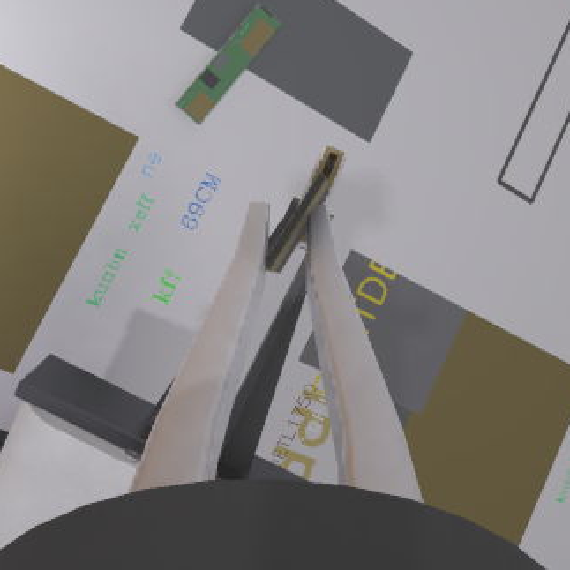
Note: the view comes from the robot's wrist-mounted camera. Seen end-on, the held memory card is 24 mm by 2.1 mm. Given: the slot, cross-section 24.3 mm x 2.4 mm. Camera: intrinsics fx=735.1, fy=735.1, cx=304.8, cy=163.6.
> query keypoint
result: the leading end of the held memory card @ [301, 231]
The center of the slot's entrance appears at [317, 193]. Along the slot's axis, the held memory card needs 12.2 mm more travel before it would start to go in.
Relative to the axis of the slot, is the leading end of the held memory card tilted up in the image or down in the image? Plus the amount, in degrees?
down, 1.4°

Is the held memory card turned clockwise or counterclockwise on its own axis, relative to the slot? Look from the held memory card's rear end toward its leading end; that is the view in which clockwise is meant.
clockwise

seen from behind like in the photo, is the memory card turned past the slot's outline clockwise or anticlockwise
clockwise

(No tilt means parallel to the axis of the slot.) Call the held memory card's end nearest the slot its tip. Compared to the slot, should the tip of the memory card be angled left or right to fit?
Left.

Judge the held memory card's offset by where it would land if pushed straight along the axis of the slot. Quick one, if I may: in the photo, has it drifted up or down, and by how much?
Down, 11 mm

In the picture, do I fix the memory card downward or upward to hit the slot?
Fix it upward in the picture.

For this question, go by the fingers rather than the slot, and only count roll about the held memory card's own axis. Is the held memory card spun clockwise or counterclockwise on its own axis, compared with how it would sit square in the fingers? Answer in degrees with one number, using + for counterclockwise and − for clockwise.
-29.5
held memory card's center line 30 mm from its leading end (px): [294, 222]
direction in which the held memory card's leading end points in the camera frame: [0.04, 0.16, 0.99]
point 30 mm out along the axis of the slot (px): [322, 181]
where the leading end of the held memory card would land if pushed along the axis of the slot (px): [300, 233]
